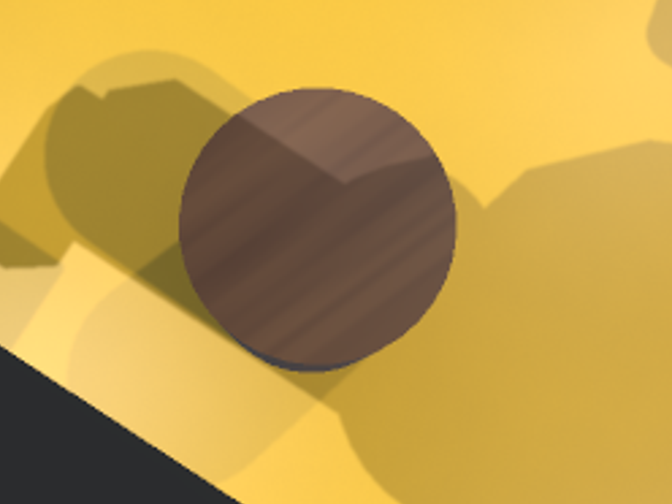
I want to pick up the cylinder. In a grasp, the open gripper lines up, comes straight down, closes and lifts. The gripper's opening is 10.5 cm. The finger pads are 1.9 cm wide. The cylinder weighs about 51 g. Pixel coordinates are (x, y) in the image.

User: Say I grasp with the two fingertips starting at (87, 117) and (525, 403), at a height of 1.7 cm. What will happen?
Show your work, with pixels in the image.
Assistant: Way in: clear.
The fingers overlap it by 3.5 cm from their tips.
Width at the pads: 4.4 cm
Once gripped, the pads press on it head-on.
Weight: about 51 g
Center of mass: (313, 251), 0.1 cm horizontally from the middle of where it's gripped
The pads can hold that.
Answer: It's held firmly, and lifts cleanly.
